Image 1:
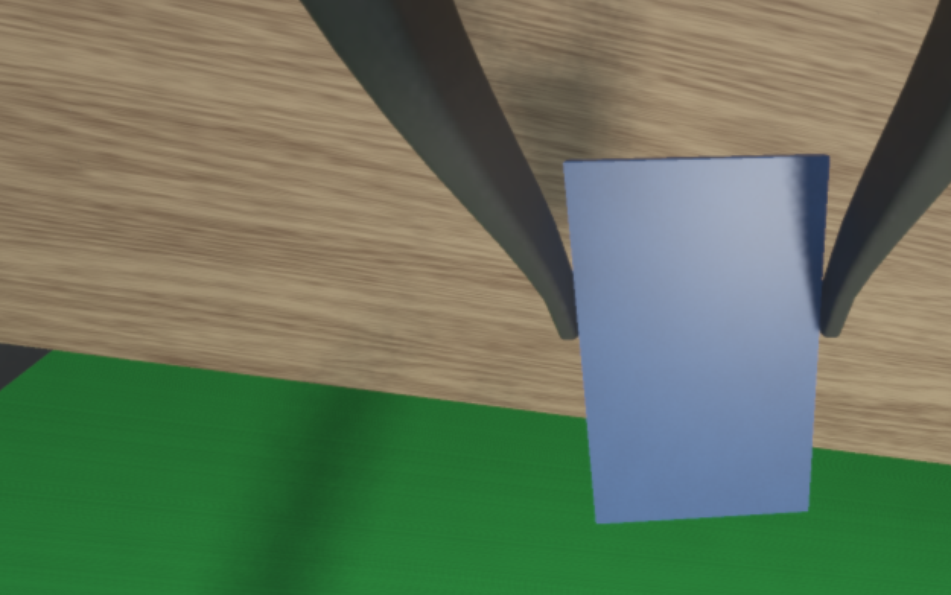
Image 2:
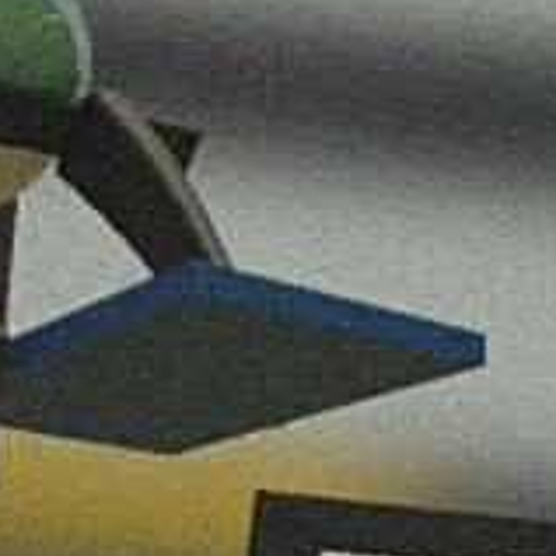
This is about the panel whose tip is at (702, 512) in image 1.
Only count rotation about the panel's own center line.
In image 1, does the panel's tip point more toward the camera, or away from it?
Away
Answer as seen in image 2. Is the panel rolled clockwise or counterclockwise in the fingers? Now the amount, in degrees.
Clockwise, 5°
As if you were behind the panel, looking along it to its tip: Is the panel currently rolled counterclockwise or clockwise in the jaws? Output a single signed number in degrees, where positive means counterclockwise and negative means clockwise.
5
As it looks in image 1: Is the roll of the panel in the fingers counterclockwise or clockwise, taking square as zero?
Counterclockwise
